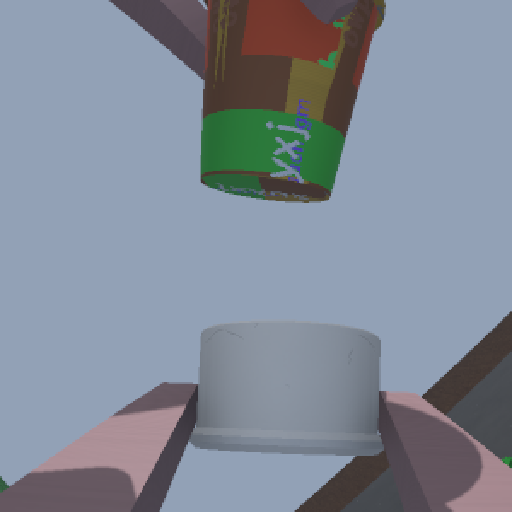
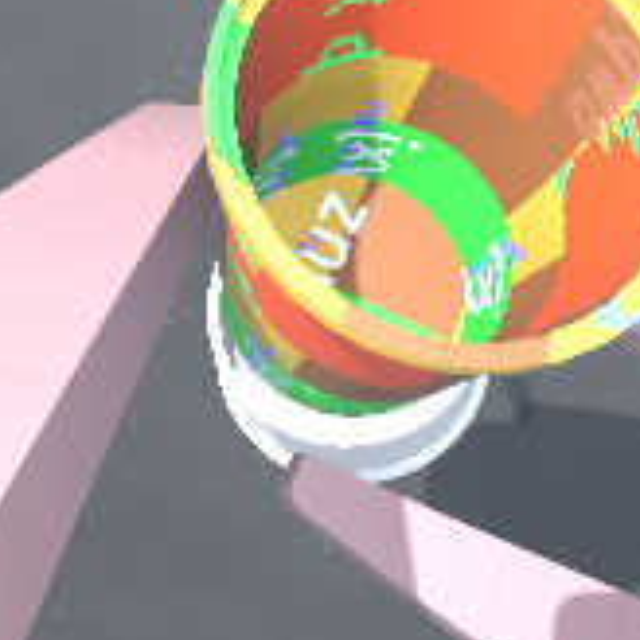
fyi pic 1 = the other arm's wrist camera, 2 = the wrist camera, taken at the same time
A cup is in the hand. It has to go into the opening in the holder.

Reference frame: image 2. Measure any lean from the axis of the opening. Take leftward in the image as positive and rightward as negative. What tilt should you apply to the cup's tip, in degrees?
-14°
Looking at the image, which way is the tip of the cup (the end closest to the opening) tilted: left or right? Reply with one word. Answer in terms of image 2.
left
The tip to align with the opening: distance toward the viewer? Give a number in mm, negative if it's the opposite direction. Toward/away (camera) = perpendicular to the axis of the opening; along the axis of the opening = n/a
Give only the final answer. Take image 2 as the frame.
-7.9
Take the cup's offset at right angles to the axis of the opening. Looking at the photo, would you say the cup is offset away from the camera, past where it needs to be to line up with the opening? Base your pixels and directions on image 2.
No
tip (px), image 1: (265, 189)
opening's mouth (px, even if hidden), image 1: (290, 337)
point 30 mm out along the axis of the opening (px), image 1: (295, 204)
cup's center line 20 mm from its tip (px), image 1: (277, 103)
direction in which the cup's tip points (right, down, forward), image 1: [-0.13, 0.97, 0.18]
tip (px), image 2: (348, 290)
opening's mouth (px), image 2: (347, 306)
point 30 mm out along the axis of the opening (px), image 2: (337, 228)
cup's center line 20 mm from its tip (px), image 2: (390, 227)
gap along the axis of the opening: 31.8 mm
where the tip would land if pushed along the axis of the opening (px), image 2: (357, 362)
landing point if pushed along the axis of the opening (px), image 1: (258, 332)
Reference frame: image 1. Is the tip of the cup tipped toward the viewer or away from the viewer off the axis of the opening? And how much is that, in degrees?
13 degrees away
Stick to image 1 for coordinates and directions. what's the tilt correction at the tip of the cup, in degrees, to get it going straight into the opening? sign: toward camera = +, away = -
+13°
